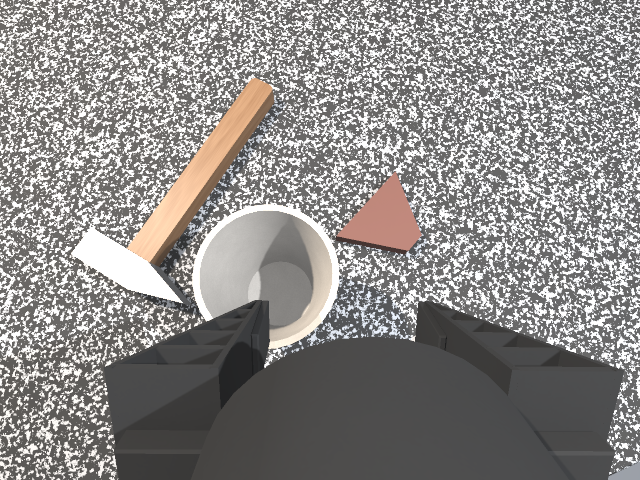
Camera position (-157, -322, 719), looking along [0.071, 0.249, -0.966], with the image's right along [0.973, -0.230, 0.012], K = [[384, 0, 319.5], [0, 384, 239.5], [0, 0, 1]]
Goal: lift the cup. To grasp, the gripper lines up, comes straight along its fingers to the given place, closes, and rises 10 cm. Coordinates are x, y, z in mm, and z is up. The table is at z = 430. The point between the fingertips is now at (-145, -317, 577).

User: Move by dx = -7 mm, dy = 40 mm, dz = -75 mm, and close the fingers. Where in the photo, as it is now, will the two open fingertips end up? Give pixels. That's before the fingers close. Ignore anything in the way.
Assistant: (259, 261) and (351, 262)

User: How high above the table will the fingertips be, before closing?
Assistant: 73 mm

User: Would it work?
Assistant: Yes

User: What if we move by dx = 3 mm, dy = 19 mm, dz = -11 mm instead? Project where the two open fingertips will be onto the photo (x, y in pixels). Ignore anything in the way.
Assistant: (270, 274) and (402, 275)

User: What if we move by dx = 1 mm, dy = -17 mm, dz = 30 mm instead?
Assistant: (273, 374) and (465, 375)
